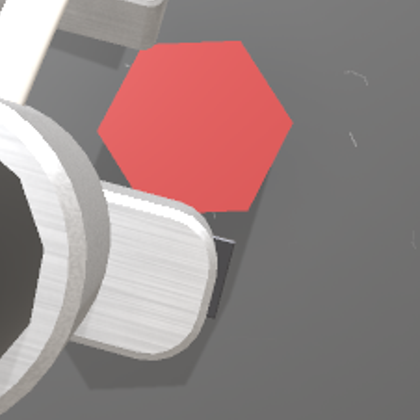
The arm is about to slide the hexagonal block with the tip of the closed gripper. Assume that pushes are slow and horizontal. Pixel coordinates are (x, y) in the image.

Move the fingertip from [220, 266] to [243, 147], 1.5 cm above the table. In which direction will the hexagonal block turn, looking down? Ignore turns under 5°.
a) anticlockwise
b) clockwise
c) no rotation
a
